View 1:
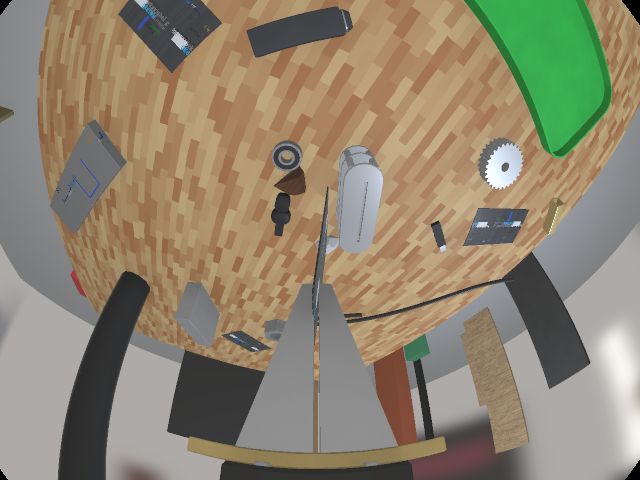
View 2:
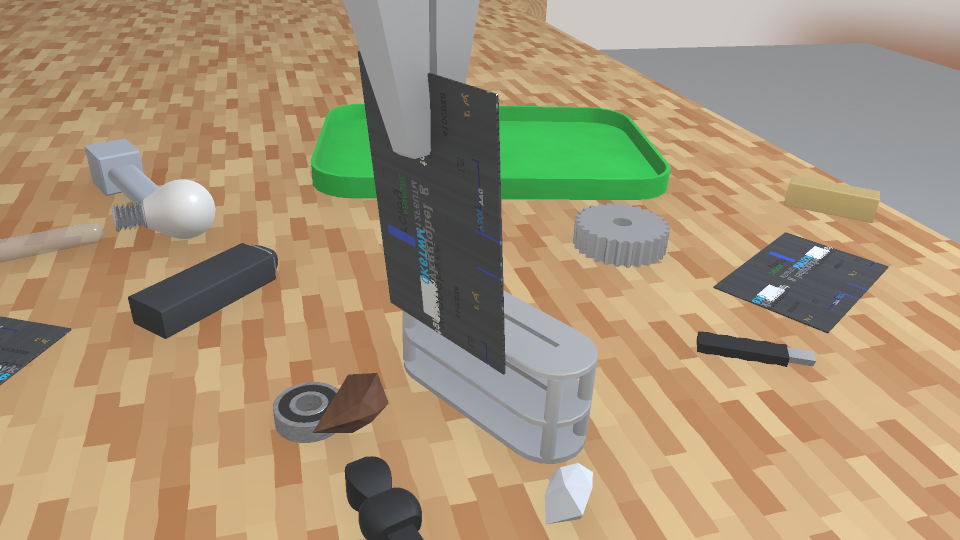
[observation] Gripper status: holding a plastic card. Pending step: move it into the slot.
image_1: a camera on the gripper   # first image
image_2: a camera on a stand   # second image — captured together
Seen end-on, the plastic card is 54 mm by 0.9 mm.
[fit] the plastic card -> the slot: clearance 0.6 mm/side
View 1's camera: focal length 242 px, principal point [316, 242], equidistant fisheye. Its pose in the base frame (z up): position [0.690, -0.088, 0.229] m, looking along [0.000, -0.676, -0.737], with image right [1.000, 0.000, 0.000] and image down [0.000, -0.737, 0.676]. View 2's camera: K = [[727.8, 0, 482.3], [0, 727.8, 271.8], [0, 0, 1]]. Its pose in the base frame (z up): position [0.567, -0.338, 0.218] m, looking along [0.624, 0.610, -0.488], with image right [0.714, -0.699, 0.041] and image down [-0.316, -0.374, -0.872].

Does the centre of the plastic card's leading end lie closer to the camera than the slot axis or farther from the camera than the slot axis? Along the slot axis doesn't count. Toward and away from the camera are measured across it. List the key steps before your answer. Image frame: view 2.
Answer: View 2: tip at [444, 335], slot at [497, 311]
View 1: tip at [327, 218], slot at [362, 214]
Let g be the gap along the axis, d the offset away from view 2's camera, and s the offset to the right in view 2
s ≈ -17.3 mm
In view 2 it looks -8.9 mm out along the axis: 0.85 g + 0.53 d + 0.02 s = -8.9
In view 1 it looks -25.6 mm across the axis (right is positive): 0.89 d + 0.46 s = -25.6
Solving: g = 2.3 mm, d = -19.8 mm
Answer: closer

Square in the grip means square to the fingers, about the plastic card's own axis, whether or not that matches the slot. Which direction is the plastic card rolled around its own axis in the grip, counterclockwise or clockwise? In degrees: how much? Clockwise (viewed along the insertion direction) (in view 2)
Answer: 0°

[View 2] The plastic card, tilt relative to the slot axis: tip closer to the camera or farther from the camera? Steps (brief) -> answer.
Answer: Tip at [444, 335]
50 mm back along its center line: [432, 196]
If it were straight, that would be at [446, 191]
The difference has a component of 5.2 px closer to the camera
At about 1.4 px/mm, that's 5.2 / 1.4 = 3.7 mm
Its back end leans asin(3.7 / 50) = 4° that way, so its tip points farther from the camera
Answer: farther
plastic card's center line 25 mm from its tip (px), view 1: [324, 240]
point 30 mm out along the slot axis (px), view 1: [368, 241]
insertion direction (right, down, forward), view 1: [0.00, -0.68, 0.74]
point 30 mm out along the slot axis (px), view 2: [501, 233]
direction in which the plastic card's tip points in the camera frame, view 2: [0.04, 0.83, 0.55]
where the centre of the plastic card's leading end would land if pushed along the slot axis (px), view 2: [444, 342]
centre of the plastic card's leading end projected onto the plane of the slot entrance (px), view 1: [326, 216]
